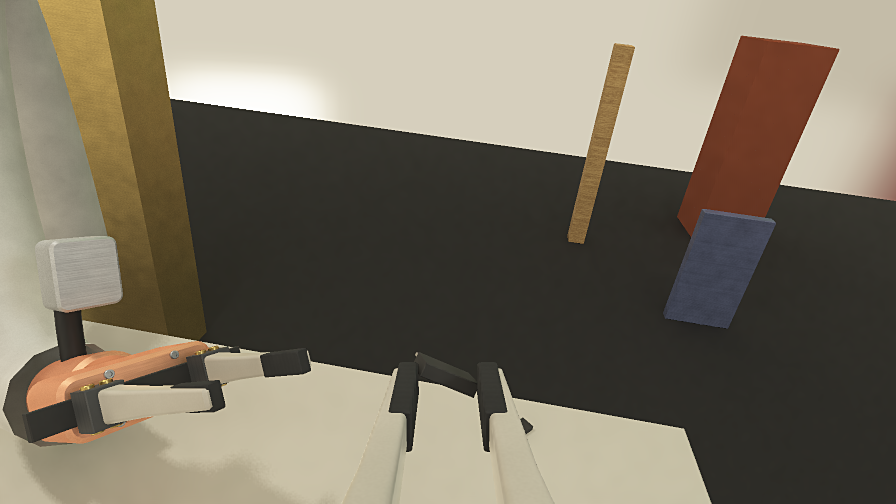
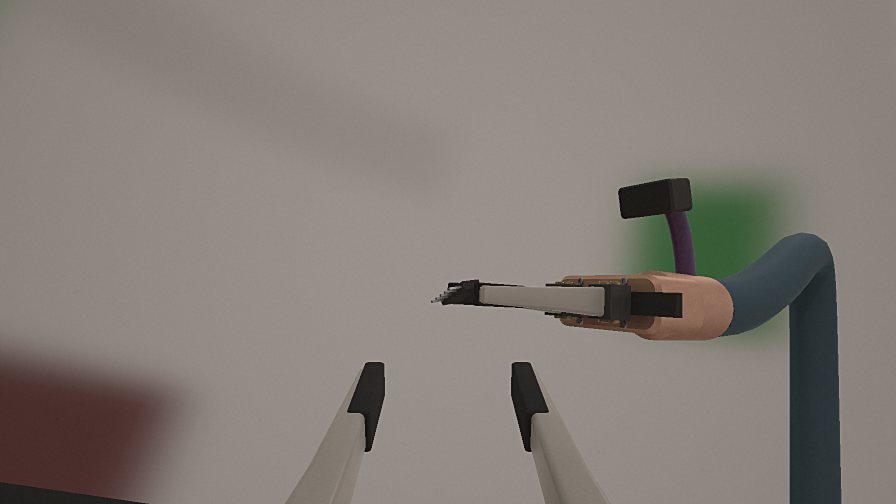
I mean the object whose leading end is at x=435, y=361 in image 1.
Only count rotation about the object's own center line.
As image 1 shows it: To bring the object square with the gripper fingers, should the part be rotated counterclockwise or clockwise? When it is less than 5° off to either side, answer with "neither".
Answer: counterclockwise
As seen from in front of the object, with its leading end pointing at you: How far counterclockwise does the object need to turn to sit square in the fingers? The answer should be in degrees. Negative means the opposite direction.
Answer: -26
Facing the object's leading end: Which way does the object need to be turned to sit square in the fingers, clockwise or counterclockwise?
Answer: clockwise
